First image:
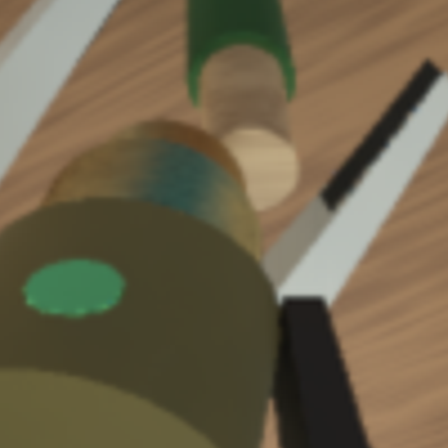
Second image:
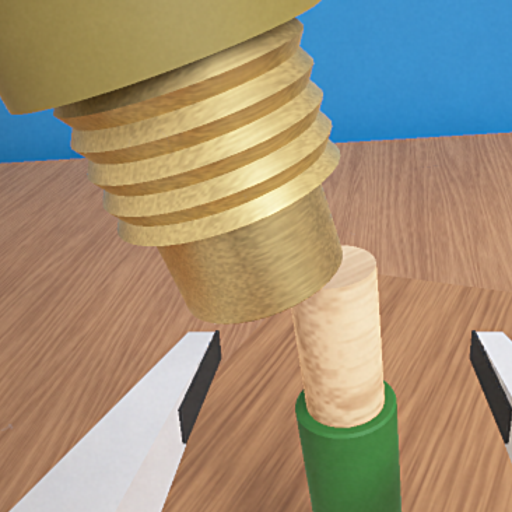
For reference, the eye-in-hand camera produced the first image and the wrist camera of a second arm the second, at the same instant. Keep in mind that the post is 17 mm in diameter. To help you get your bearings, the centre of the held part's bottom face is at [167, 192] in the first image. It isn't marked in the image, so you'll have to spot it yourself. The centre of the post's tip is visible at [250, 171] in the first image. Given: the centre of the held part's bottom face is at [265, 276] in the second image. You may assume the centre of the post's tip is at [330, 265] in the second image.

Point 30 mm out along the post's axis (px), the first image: [260, 279]
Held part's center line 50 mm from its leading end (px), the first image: [101, 367]
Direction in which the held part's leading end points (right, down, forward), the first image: [0.24, -0.53, 0.82]
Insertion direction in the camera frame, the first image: [0.08, -0.62, 0.78]
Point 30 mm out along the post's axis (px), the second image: [312, 98]
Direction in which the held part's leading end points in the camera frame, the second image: [0.27, 0.79, 0.56]
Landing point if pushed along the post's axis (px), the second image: [268, 297]
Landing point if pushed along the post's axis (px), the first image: [168, 179]

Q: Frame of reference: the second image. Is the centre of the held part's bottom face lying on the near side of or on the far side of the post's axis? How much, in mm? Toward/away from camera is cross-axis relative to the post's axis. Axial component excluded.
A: Near side, 8 mm

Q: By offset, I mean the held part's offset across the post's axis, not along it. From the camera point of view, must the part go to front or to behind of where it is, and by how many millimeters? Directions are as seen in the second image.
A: To behind, 8 mm

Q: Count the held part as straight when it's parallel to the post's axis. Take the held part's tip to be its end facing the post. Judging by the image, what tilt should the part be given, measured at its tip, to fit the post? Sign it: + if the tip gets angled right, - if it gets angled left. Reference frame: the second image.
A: -11°

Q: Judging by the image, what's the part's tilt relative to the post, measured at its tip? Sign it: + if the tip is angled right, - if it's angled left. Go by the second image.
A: 11°
